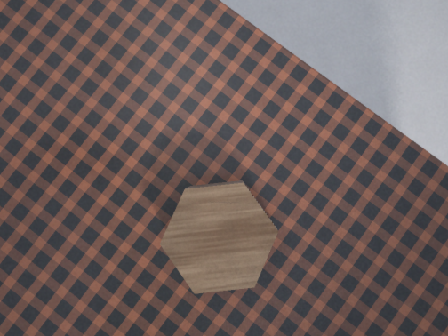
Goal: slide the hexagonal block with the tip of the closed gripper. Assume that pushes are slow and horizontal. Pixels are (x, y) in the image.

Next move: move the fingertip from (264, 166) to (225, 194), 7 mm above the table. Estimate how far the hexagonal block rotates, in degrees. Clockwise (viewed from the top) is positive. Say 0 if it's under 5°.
-16
